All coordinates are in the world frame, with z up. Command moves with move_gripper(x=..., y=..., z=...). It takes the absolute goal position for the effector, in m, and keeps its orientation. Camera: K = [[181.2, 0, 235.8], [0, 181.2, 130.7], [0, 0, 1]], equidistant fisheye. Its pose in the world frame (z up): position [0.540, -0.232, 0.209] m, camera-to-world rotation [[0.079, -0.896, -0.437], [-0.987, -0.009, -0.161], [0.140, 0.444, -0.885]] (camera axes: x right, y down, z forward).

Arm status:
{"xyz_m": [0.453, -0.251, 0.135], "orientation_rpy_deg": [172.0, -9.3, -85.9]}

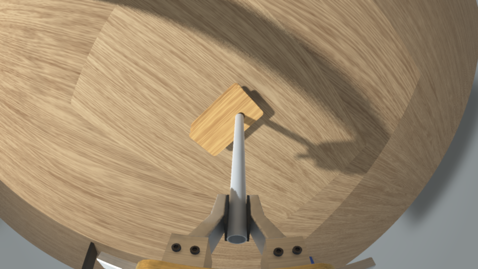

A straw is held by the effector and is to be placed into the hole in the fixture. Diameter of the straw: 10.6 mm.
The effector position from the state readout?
[0.453, -0.251, 0.135]
